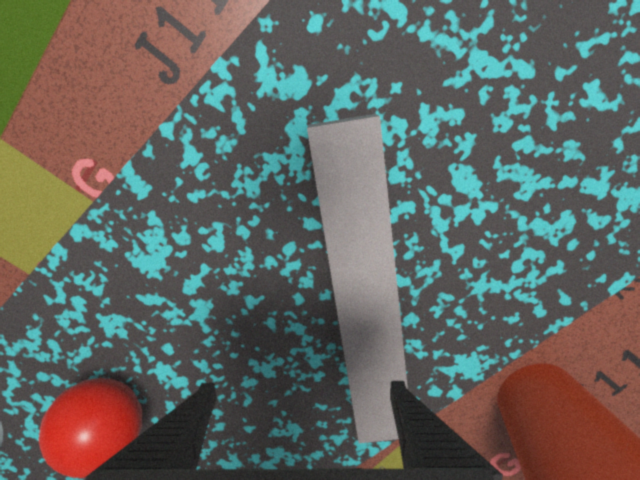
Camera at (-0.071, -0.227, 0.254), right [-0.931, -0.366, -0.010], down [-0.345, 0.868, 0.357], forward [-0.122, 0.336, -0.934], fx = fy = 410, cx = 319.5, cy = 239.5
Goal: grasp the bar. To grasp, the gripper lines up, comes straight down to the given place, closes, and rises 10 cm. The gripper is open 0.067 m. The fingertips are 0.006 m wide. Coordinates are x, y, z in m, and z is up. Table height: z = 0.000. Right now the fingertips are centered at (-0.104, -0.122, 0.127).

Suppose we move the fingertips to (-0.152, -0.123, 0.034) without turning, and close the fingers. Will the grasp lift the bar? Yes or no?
No

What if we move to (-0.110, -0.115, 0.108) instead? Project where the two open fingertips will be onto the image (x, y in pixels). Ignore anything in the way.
(237, 376) and (391, 374)

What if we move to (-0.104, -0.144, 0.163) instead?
(206, 421) and (442, 419)

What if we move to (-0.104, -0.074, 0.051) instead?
(225, 360) and (337, 359)
